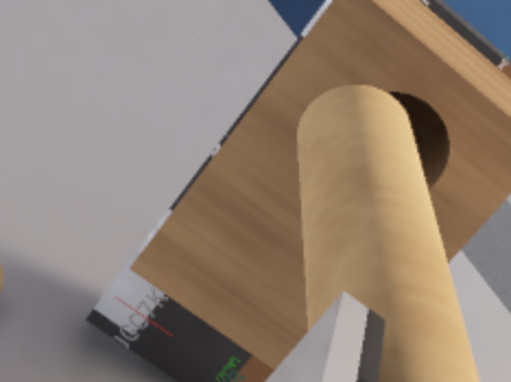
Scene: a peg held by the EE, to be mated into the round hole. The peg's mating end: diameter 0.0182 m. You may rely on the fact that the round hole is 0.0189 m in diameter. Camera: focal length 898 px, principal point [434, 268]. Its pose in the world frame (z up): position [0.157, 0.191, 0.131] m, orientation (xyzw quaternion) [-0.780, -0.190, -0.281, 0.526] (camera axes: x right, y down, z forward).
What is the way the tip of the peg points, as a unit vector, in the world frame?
[-0.28, 0.96, 0.10]

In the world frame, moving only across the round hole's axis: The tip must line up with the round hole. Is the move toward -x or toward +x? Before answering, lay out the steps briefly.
Move to the right ≈ 6.2 mm, along [0.77, 0.00, 0.64]
Move toward the bottom of the picture ≈ 4.3 mm, along [0.64, 0.00, -0.77]
x: 6.2 × 0.77 + 4.3 × 0.64 = 7.5 mm
Answer: +x

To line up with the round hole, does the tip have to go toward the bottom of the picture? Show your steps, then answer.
Tip at [353, 131], round hole at [394, 147]
Gap along the axis ≈ 6.2 mm
Pushed straight in, it lands at [356, 122]
Its miss has a component of 24.8 px toward the top of the picture
Scale that way ≈ 5.8 px/mm
Offset = 24.8 / 5.8 = 4.3 mm
Answer: yes

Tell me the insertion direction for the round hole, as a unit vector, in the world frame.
[0.00, 1.00, 0.00]

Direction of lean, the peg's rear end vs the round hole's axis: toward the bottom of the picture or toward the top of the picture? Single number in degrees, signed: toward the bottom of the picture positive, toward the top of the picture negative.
15

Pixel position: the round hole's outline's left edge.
[338, 147]

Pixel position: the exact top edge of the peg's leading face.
[353, 90]

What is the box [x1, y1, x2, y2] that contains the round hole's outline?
[338, 91, 449, 200]

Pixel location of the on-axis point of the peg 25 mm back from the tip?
[367, 215]

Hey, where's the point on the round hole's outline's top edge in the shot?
[393, 91]

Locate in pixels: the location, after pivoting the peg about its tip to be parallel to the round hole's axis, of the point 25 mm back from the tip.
[338, 173]

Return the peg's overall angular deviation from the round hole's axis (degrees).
17°

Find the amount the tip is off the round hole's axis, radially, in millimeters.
7.6 mm
